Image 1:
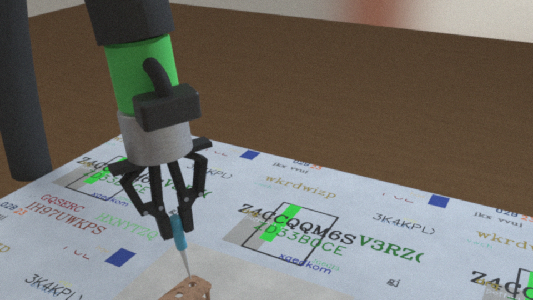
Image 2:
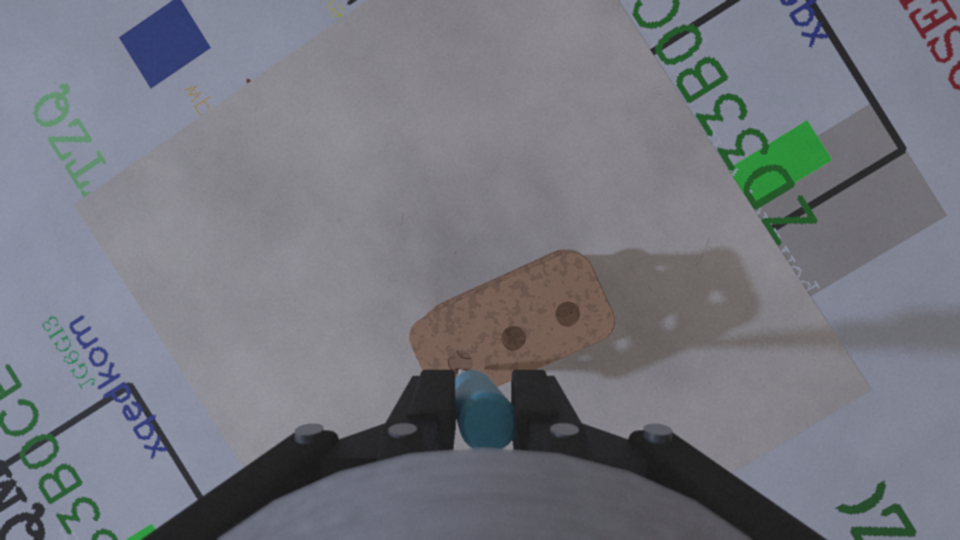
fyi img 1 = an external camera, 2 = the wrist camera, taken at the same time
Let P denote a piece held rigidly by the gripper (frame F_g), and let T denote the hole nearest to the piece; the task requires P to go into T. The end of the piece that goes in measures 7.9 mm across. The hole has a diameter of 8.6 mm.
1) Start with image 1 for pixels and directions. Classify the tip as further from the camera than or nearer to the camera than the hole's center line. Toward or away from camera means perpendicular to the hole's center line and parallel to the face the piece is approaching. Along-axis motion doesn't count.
further
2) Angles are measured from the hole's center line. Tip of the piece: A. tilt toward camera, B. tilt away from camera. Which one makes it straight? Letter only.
A
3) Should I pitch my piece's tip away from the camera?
No.
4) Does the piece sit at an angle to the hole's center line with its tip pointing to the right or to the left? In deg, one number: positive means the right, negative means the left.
7
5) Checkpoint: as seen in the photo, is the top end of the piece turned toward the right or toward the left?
left
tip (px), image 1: (190, 278)
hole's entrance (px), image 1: (192, 284)
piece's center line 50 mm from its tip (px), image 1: (181, 246)
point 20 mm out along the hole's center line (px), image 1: (190, 269)
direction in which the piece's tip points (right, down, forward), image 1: [0.10, 0.80, 0.59]
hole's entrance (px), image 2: (460, 362)
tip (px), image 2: (460, 371)
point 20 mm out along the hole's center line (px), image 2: (454, 374)
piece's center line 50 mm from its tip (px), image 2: (472, 392)
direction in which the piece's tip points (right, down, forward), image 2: [-0.09, 0.07, 0.99]
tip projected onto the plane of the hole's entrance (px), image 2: (462, 367)
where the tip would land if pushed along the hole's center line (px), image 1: (191, 283)
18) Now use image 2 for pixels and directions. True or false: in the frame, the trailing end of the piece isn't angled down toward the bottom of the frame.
True
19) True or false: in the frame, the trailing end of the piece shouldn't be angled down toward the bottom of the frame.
False
